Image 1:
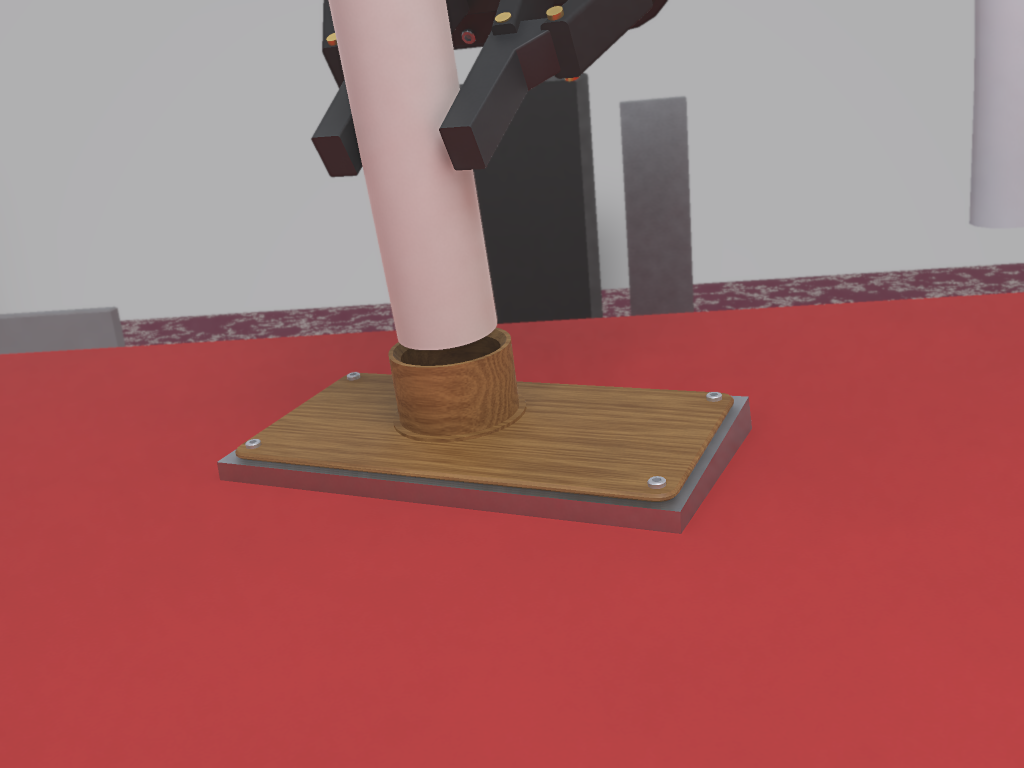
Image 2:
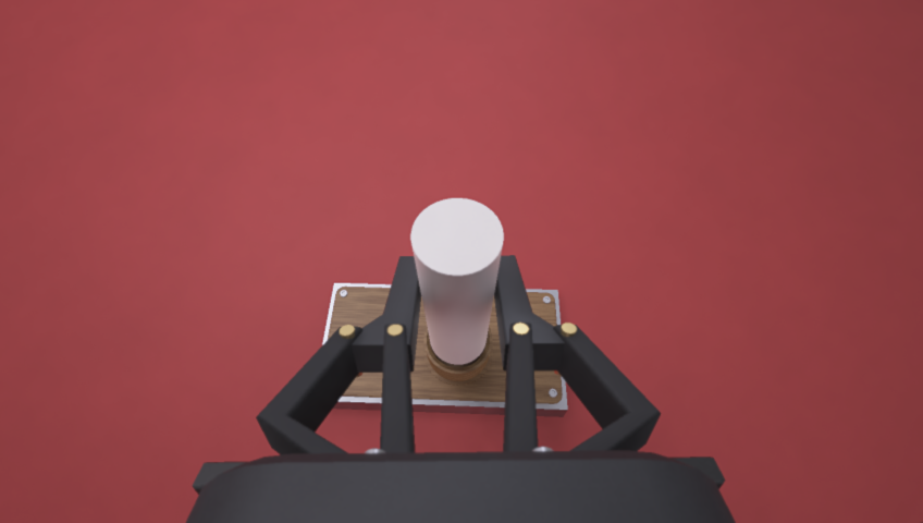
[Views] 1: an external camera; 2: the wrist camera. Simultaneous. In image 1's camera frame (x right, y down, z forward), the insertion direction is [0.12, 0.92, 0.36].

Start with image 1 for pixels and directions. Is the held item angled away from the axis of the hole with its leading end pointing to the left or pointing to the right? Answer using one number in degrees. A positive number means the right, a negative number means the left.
1.7
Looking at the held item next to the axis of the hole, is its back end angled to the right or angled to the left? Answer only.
Left
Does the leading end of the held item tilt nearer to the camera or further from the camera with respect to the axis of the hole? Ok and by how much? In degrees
Further, 2.9 degrees
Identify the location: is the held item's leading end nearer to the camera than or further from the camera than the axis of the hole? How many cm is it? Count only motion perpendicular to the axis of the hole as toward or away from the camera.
Further, 0.01 cm
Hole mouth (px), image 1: [449, 345]
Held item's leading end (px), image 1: [447, 329]
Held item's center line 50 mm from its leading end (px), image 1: [416, 159]
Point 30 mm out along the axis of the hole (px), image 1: [434, 245]
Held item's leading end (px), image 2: [458, 336]
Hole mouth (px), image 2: [458, 338]
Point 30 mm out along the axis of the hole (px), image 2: [457, 320]
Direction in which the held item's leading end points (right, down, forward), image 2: [0.00, 0.50, 0.86]
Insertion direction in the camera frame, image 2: [0.00, 0.45, 0.89]
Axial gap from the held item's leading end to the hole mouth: 0.47 cm
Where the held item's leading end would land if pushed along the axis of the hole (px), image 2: [458, 339]
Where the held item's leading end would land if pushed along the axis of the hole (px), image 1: [449, 345]
